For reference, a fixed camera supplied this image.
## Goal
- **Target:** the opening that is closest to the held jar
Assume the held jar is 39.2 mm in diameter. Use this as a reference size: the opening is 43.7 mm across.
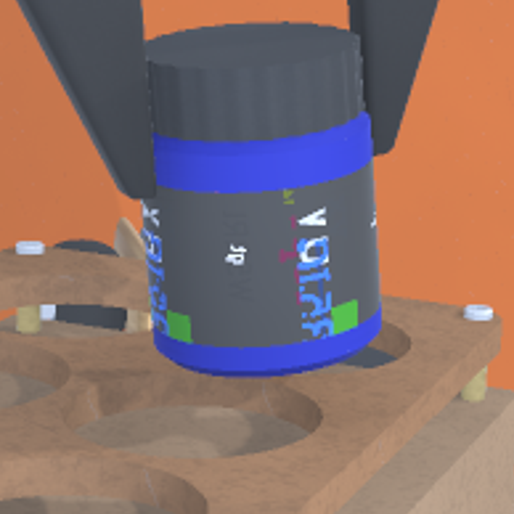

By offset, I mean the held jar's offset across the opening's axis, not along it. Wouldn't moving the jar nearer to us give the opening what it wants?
Yes

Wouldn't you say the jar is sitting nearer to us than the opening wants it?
No

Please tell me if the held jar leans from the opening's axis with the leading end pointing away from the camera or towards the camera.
away

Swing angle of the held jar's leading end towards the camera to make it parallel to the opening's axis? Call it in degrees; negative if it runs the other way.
2

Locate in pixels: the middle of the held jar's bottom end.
(269, 341)

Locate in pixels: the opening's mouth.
(193, 412)

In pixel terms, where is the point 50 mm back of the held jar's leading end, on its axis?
(248, 60)

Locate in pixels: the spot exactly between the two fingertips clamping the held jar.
(261, 173)

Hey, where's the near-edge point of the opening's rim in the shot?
(189, 458)

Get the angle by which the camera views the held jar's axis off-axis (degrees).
70°

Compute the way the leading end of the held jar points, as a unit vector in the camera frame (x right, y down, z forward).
[0.02, 0.96, 0.29]

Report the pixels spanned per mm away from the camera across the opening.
2.0

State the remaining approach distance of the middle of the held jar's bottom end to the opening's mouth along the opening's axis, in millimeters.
10.9 mm

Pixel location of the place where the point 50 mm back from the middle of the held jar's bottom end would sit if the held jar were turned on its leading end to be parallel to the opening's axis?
(281, 57)

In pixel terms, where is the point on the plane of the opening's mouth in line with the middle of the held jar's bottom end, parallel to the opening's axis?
(267, 400)

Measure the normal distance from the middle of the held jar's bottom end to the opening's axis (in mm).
14.3 mm

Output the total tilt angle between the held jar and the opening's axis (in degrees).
7°
